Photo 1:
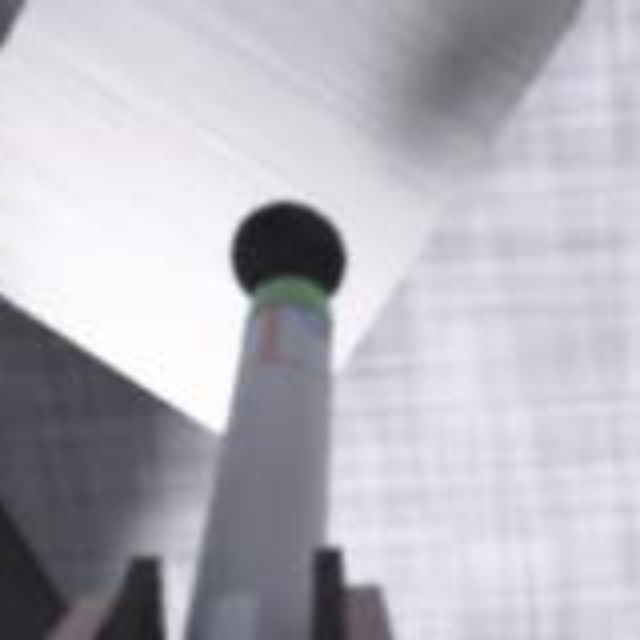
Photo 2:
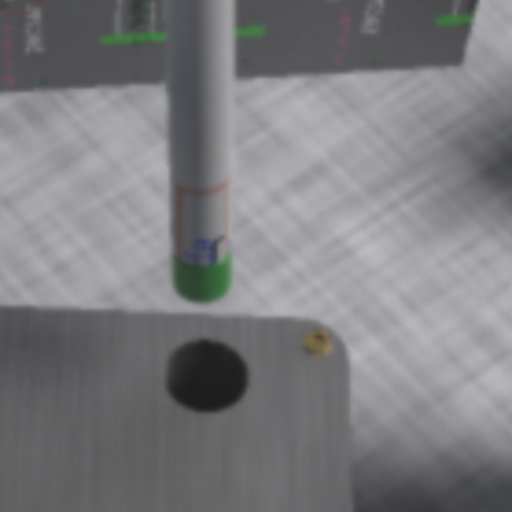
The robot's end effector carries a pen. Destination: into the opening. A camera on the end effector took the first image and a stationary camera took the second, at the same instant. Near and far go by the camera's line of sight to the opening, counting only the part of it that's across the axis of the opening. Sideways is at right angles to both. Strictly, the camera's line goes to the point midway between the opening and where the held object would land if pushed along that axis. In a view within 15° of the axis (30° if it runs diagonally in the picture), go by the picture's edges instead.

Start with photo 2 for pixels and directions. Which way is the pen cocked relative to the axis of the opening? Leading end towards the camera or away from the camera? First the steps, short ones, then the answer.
If it were straight, the pen would be seen about 34° from end-on
It's seen about 40° from end-on
Its back end leans 40 - 34 = 6° away from the camera, so its leading end points towards the camera
=> towards

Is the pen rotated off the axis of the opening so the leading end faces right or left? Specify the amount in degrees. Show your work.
Leading end at (201, 284)
50 mm back along its center line: (199, 62)
If it were straight, that would be at (222, 90)
The difference has a component of 26.0 px left
At about 6.93 px/mm, that's 26.0 / 6.93 = 3.8 mm
Its back end leans asin(3.8 / 50) = 4° that way, so its leading end points right
=> right, 4°

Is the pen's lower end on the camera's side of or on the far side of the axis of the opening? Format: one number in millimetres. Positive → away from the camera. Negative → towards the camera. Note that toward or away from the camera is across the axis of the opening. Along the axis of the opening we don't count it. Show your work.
Photo 2: leading end at (201, 284), opening at (206, 375)
Photo 1: leading end at (290, 318), opening at (288, 259)
Let g be the gap along the axis, d the offset away from photo 2's camera, and s the offset to the right in photo 2
s ≈ -2.4 mm
In photo 2 it looks 14.8 mm out along the axis: 0.52 g + 0.85 d + 0.01 s = 14.8
In photo 1 it looks 3.5 mm across the axis (right is positive): 0.99 d - 0.12 s = 3.5
Solving: g = 23.2 mm, d = 3.2 mm
=> +3.2
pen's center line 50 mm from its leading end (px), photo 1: (268, 509)
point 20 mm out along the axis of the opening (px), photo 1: (259, 308)
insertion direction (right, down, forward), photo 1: [0.11, -0.37, 0.92]
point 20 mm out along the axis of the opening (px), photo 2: (213, 312)
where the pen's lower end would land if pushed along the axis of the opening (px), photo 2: (193, 358)
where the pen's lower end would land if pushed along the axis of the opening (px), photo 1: (320, 260)
